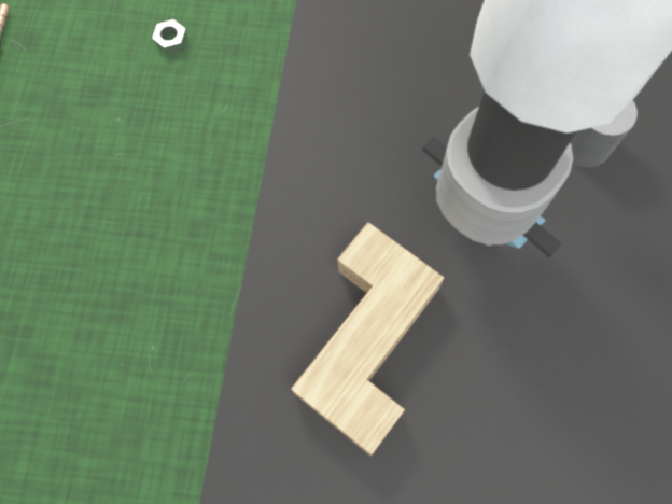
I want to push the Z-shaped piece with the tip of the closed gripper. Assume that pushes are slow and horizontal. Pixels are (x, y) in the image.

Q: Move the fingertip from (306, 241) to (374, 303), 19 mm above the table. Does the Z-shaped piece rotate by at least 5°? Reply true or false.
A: true
